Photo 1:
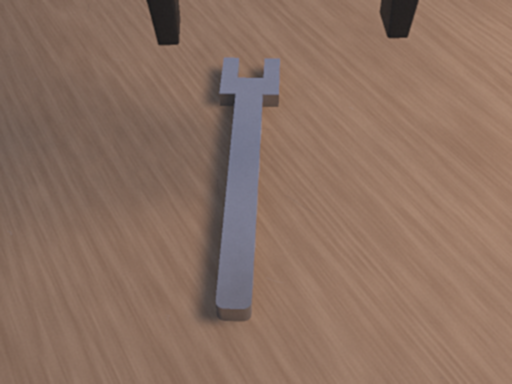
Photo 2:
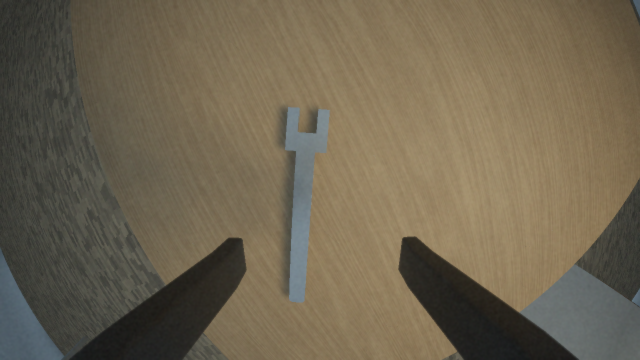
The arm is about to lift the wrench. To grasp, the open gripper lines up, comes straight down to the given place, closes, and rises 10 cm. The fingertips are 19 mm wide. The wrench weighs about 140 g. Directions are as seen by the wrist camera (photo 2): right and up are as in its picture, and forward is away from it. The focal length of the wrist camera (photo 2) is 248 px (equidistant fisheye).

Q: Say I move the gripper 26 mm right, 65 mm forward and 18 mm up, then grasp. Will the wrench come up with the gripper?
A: No.
